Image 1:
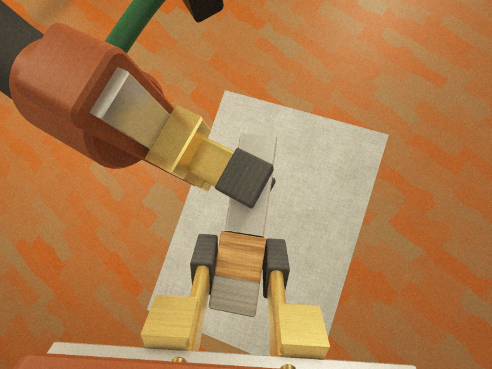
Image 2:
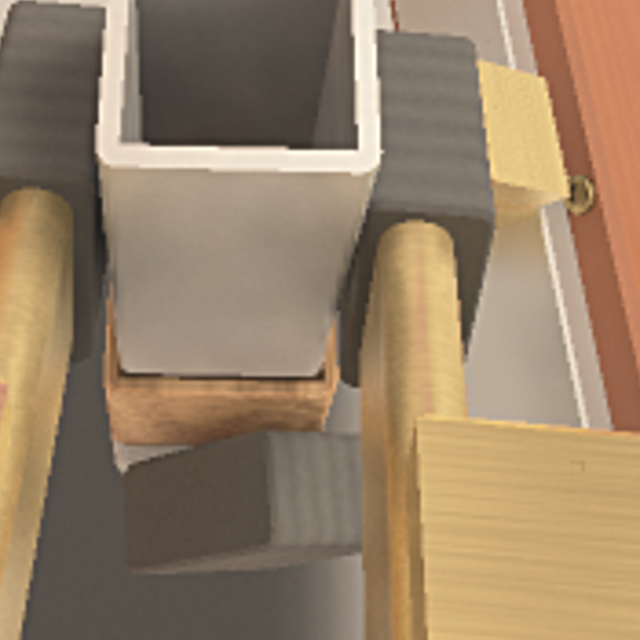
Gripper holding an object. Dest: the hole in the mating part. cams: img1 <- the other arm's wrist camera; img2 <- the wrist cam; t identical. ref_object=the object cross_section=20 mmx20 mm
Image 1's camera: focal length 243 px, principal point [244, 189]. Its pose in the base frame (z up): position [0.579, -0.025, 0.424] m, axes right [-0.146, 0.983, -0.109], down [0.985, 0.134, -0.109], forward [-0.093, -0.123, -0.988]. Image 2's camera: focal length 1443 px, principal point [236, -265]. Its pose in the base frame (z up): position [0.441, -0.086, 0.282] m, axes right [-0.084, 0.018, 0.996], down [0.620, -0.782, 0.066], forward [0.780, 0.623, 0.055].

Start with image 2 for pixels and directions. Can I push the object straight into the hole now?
Yes. It's lined up and straight, so slide it straight in.

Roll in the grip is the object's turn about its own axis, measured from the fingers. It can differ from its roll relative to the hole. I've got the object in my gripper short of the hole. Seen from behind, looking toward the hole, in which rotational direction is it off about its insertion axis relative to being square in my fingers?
Counter-clockwise
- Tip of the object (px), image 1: [245, 232]
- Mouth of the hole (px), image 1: [245, 234]
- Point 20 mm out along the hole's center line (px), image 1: [250, 197]
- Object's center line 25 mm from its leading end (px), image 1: [252, 187]
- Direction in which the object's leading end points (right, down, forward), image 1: [-0.15, 0.98, -0.14]
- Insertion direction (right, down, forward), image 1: [-0.15, 0.98, -0.14]
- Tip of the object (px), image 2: [221, 271]
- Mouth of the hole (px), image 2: [222, 274]
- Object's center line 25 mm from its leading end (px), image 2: [229, 177]
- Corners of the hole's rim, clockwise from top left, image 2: [129, 175], [320, 180], [324, 382], [116, 377]
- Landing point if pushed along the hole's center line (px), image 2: [221, 274]
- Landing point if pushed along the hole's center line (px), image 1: [245, 234]
